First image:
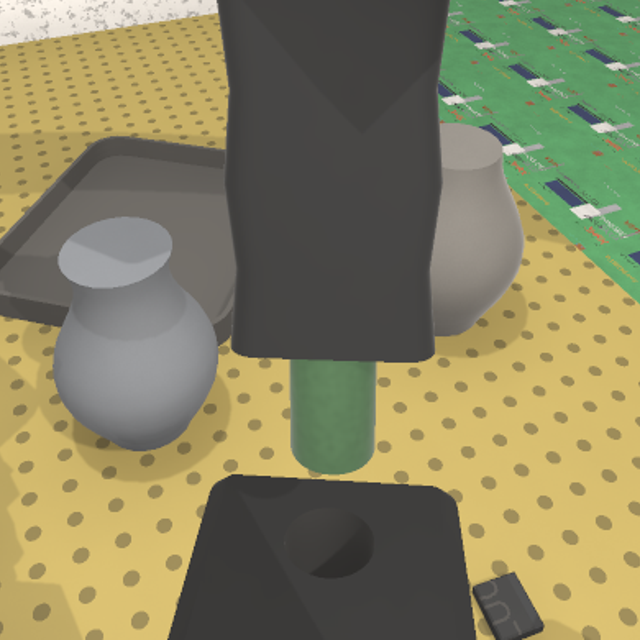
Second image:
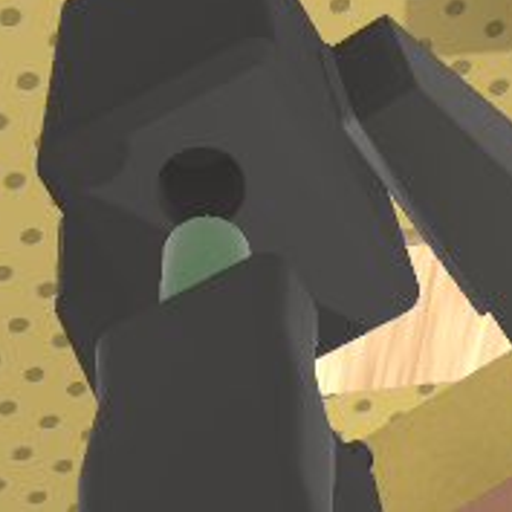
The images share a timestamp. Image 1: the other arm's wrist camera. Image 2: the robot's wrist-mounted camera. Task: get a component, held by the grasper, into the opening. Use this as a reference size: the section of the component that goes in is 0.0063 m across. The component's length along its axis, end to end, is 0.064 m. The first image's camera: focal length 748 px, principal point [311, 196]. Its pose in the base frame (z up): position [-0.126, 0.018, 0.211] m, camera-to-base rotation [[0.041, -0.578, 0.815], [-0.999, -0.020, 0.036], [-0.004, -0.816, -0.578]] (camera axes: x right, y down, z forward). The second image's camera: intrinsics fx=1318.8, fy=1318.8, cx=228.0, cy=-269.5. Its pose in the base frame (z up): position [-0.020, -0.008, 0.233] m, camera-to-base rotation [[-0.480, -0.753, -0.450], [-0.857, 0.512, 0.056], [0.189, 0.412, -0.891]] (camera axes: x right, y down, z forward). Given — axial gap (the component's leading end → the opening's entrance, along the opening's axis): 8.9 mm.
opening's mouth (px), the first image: [329, 541]
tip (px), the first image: [332, 449]
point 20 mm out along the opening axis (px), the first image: [333, 320]
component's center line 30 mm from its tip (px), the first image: [333, 46]
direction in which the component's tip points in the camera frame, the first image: [0.01, 0.96, 0.29]
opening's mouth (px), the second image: [200, 188]
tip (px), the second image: [206, 254]
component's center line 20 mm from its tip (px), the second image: [205, 446]
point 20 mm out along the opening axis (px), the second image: [212, 356]
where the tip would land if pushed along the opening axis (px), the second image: [202, 188]
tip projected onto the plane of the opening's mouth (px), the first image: [330, 541]
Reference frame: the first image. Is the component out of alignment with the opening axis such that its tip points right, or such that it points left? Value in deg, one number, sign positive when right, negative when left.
1
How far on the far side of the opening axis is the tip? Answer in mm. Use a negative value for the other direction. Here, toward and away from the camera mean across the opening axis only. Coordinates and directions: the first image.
0
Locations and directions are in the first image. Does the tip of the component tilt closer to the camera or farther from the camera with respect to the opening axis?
closer
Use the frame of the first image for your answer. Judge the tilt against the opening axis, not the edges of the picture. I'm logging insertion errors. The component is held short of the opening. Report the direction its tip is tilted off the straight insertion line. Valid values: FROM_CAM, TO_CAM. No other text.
TO_CAM
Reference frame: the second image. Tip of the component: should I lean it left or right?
Left.
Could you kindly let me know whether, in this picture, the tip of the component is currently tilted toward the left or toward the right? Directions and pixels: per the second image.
The tip is tilted toward the right.
